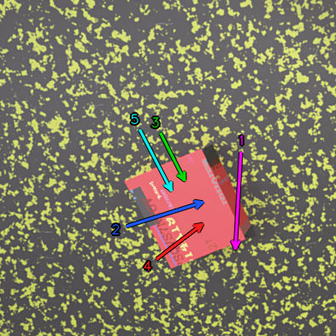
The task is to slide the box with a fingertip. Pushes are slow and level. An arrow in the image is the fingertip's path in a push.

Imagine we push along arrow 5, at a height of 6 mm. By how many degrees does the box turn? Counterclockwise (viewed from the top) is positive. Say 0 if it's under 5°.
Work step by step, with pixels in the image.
The push goes from (140, 130) to (171, 189).
In the image, it goes mostly down.
The center of mass is at (192, 205).
The push's line passes left of the center of mass.
Pushing down, left of the center of mass, turns it counterclockwise.
Answer: 6
